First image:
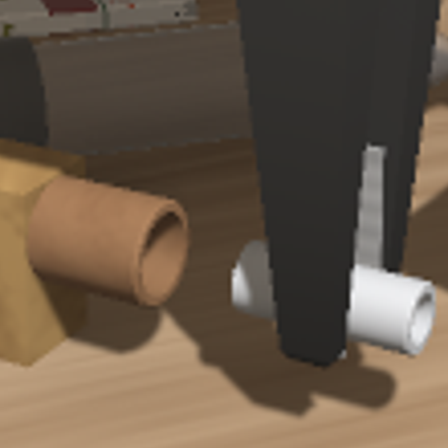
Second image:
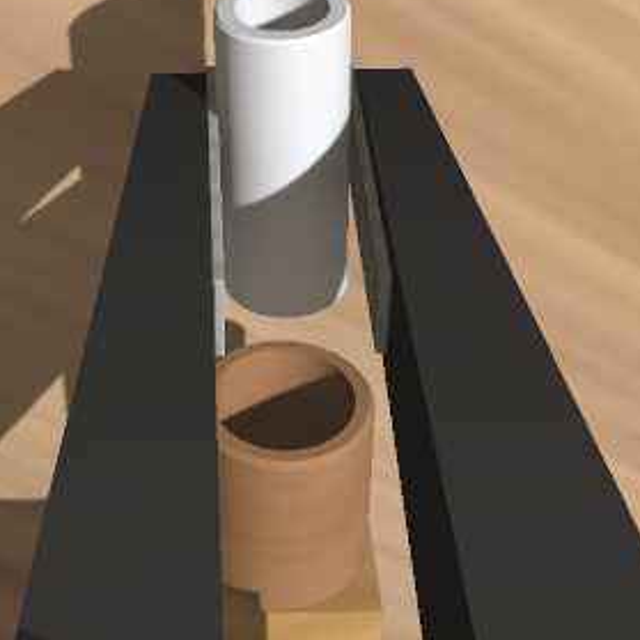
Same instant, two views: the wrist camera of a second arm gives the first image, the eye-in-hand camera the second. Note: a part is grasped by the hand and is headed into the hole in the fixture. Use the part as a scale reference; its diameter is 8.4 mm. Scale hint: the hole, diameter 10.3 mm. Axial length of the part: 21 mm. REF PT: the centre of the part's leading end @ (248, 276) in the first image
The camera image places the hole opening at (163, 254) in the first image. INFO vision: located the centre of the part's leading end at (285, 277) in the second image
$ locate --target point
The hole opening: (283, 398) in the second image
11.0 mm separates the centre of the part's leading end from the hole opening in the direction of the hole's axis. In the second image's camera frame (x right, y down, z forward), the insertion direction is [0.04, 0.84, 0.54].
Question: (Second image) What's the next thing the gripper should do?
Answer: It's lined up and straight, so push it straight in.
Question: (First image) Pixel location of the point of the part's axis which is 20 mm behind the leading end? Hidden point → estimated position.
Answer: (415, 317)
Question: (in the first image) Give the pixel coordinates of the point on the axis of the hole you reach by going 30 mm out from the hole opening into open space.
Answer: (405, 313)
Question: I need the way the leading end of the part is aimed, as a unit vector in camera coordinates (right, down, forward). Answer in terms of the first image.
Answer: [-0.81, -0.17, 0.56]
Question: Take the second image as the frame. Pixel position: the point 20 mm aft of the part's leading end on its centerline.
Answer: (281, 19)
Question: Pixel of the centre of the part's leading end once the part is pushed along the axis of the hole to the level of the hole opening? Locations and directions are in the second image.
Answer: (283, 397)
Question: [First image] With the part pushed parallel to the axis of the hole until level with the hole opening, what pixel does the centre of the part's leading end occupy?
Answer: (163, 255)
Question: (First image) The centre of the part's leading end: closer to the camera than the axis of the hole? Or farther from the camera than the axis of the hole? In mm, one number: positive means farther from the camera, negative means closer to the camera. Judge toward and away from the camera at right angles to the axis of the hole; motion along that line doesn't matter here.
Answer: 0
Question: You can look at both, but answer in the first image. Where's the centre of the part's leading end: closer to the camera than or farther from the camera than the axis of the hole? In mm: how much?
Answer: 0 mm
